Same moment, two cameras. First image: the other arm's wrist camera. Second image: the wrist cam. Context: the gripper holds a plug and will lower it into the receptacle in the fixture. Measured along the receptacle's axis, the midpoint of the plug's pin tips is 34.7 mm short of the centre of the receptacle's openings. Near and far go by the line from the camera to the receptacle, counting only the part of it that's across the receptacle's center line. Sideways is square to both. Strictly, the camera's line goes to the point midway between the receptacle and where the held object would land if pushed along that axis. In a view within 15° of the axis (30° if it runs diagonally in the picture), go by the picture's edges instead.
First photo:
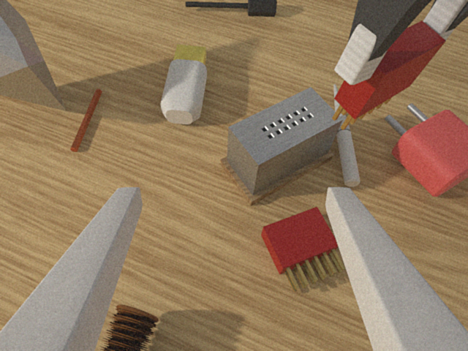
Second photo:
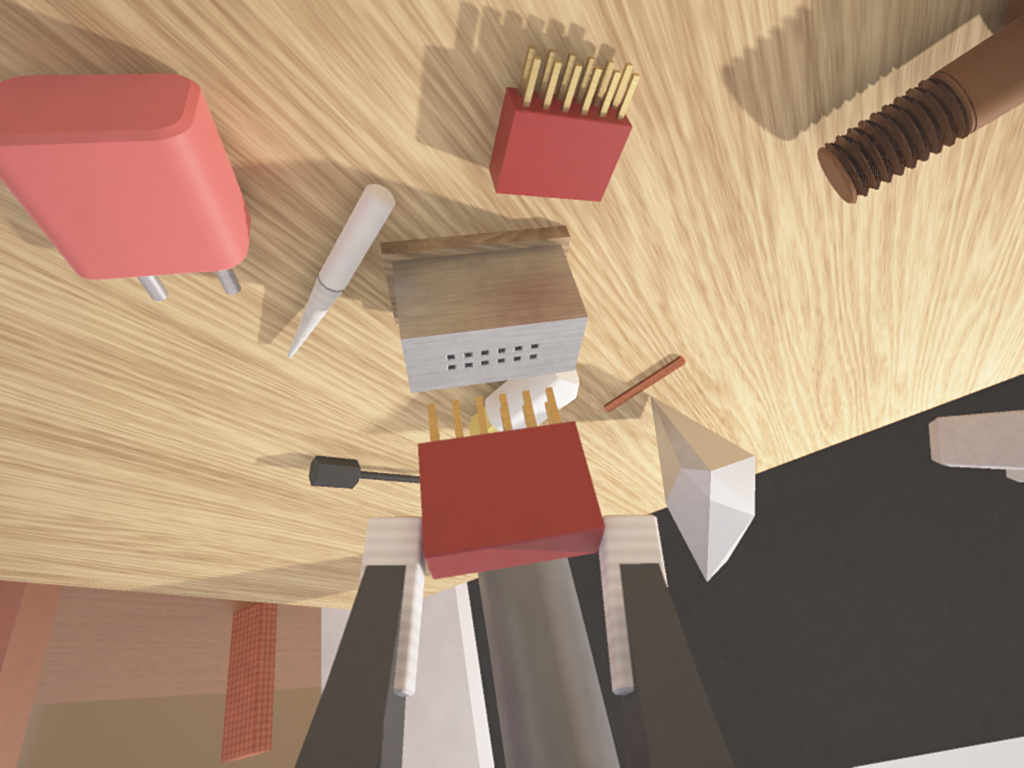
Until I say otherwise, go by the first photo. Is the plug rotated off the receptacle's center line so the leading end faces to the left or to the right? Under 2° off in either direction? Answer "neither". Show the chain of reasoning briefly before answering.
Leading end at [360, 110]
30 mm back along its center line: [398, 54]
If it were straight, that would be at [390, 51]
The difference has a component of 8.8 px to the right
At about 3.09 px/mm, that's 8.8 / 3.09 = 2.8 mm
Its back end leans asin(2.8 / 30) = 5° that way, so its leading end points to the left
Answer: left
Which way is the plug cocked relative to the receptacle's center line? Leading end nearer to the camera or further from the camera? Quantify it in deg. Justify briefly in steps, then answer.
Leading end at [360, 110]
30 mm back along its center line: [398, 54]
If it were straight, that would be at [390, 51]
The difference has a component of 0.7 px nearer to the camera
At about 1.93 px/mm, that's 0.7 / 1.93 = 0.4 mm
Its back end leans asin(0.4 / 30) = 1° that way, so its leading end points further from the camera
Answer: 1° further
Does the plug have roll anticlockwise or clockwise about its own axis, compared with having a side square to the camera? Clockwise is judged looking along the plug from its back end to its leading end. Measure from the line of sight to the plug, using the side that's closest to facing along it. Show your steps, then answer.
Across its leading end, its midline runs from [355, 104] to [366, 116]
Square to the camera, that would run from [353, 106] to [367, 114]
So it's rolled about 19° clockwise
Answer: clockwise
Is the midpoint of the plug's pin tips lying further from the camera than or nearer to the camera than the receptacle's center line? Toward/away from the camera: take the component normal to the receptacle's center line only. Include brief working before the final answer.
The first photo: leading end at [360, 110], receptacle at [287, 122]
The second photo: leading end at [491, 404], receptacle at [493, 357]
Let g be the gap along the axis, d the offset away from the first photo's camera, and s the offset to the right in the first photo
s ≈ 28.8 mm
In the first photo it looks 11.5 mm out along the axis: 0.65 g + 0.76 d - 0.09 s = 11.5
In the second photo it looks -2.7 mm across the axis (right is positive): -0.9 d - 0.44 s = -2.7
Solving: g = 34.6 mm, d = -11.1 mm
Answer: nearer
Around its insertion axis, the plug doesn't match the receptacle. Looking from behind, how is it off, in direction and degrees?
Counter-clockwise by 3°
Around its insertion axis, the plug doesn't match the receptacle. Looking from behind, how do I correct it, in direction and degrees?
Clockwise by 3°
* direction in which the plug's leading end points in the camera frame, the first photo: [-0.12, 0.47, 0.88]
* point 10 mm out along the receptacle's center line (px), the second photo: [499, 384]
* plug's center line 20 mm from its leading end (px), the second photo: [505, 485]
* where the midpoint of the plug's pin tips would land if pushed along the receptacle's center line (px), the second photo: [467, 290]
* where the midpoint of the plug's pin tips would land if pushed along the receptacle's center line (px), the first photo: [336, 157]
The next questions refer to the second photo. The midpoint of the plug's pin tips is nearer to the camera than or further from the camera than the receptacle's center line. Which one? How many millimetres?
30.7 mm nearer
